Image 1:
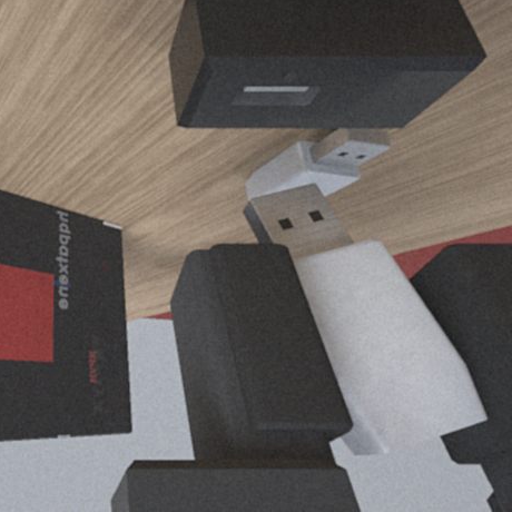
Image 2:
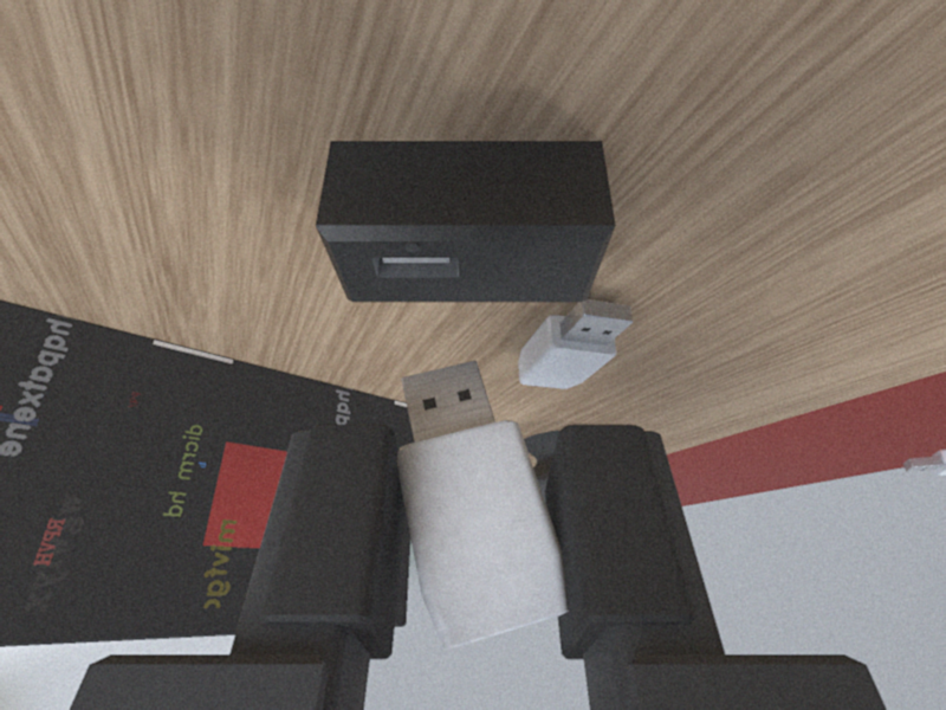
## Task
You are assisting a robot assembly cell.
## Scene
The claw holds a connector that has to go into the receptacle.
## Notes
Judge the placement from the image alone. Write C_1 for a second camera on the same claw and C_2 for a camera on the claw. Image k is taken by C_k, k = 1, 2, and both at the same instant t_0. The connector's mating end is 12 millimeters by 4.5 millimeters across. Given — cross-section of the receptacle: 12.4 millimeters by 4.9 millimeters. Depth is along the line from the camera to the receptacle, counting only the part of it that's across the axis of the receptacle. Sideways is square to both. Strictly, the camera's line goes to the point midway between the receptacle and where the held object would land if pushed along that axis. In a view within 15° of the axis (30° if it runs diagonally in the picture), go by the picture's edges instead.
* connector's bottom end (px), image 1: (277, 196)
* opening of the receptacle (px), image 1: (275, 96)
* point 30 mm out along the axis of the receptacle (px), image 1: (321, 290)
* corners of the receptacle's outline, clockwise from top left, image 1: (240, 86), (322, 86), (307, 105), (230, 105)
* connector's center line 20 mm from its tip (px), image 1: (345, 311)
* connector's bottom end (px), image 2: (439, 374)
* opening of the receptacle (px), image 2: (416, 268)
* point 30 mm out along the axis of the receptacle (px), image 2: (403, 474)
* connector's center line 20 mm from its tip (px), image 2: (471, 497)
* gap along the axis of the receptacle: 11.8 mm
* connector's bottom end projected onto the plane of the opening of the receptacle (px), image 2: (441, 310)
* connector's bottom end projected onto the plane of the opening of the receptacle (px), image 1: (264, 136)

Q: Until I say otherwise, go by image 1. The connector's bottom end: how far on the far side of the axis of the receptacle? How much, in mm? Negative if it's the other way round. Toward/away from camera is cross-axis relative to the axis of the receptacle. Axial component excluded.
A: 12.1

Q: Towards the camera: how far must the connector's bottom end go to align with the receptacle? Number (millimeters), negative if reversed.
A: 12.1

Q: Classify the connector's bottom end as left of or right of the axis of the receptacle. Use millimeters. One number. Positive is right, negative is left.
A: -2.9

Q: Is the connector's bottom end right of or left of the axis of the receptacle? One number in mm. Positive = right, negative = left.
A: -2.9

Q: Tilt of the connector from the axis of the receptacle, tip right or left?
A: left

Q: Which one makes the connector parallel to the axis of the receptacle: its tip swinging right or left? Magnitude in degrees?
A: 16 degrees right

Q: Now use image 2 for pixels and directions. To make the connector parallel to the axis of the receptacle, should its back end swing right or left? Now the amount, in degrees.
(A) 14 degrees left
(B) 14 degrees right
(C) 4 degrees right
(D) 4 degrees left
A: A

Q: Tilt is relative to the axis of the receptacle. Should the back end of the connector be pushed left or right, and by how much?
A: Left, 14°
